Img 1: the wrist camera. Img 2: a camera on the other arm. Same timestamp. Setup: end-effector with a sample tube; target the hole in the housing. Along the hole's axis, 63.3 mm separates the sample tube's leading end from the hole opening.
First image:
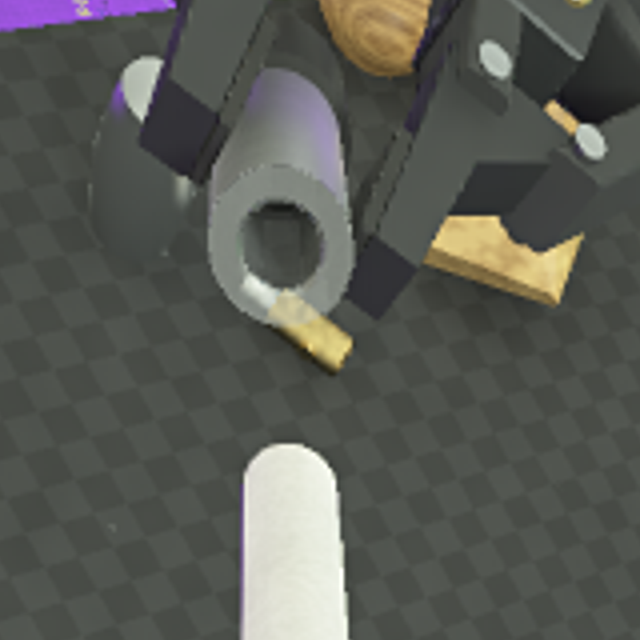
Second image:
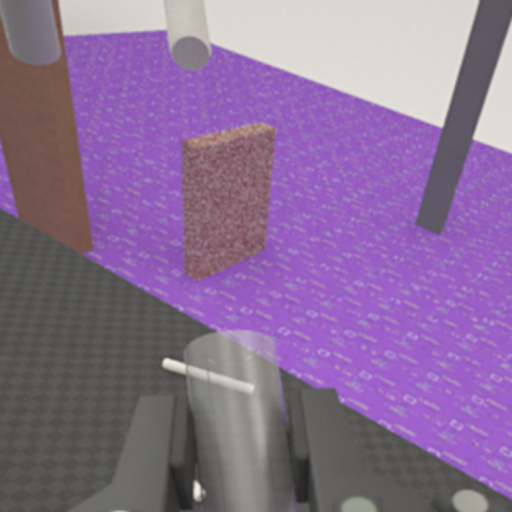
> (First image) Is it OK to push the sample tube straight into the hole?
Yes. It's lined up and straight, so slide it straight in.

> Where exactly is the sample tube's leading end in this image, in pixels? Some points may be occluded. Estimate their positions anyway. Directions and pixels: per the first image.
(289, 486)

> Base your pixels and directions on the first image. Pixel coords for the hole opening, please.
(281, 248)

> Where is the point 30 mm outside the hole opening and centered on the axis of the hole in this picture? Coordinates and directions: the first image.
(284, 346)

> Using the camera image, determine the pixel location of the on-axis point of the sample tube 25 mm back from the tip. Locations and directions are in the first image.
(294, 624)

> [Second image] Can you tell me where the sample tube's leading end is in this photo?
(190, 53)

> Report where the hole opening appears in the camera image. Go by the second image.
(230, 350)

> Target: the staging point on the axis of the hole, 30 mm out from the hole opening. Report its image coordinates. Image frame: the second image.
(210, 202)

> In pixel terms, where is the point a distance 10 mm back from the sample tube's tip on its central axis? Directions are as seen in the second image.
(185, 11)

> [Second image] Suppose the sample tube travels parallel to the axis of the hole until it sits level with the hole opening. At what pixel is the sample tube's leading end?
(230, 350)

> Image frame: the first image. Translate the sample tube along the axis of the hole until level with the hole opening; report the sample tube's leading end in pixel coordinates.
(281, 248)
